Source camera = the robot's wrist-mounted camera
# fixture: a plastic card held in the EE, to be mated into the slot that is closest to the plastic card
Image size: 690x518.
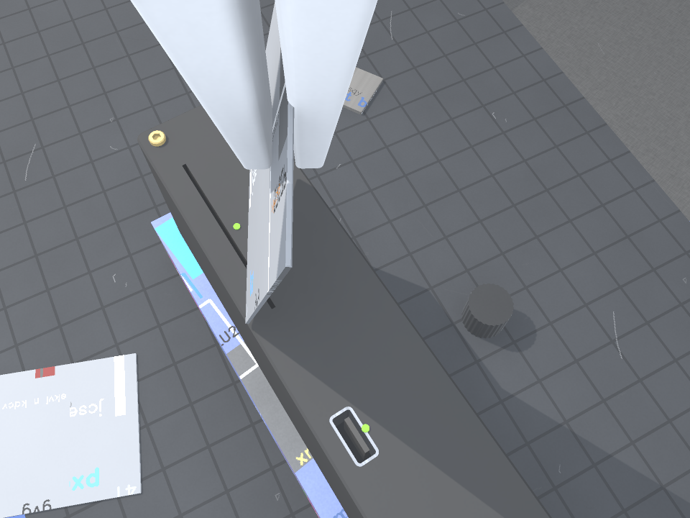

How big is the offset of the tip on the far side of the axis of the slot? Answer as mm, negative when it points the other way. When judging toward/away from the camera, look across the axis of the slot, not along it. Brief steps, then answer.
Tip at x=249, y=224, slot at x=226, y=232
Gap along the axis ≈ 8.2 mm
Pushed straight in, it lands at x=253, y=238
Its miss has a component of 13.0 px toward the camera
Scale that way ≈ 3.09 px/mm
Offset = 13.0 / 3.09 = 4.2 mm
Answer: -4.2
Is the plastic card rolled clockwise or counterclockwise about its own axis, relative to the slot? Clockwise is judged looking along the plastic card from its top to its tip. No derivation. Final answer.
clockwise
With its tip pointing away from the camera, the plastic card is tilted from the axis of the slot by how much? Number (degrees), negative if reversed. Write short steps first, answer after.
Tip at x=249, y=224
50 mm back along its center line: x=267, y=163
If it were straight, that would be at x=219, y=104
The difference has a component of 61.4 px toward the camera
At about 4.1 px/mm, that's 61.4 / 4.1 = 15.0 mm
Its top leans asin(15.0 / 50) = 17° that way, so its tip points away from the camera
Answer: 17
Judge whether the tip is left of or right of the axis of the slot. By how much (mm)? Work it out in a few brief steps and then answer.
Tip at x=249, y=224, slot at x=226, y=232
Gap along the axis ≈ 8.2 mm
Pushed straight in, it lands at x=253, y=238
Its miss has a component of 24.3 px right
Scale that way ≈ 3.56 px/mm
Offset = 24.3 / 3.56 = 6.8 mm
Answer: right, 6.8 mm
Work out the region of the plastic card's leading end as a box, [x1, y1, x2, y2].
[245, 134, 253, 318]
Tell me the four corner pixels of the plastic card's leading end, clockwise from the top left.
x=250, y=134, x=253, y=135, x=248, y=318, x=245, y=318
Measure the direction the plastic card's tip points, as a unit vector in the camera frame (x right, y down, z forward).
[-0.21, 0.19, 0.96]
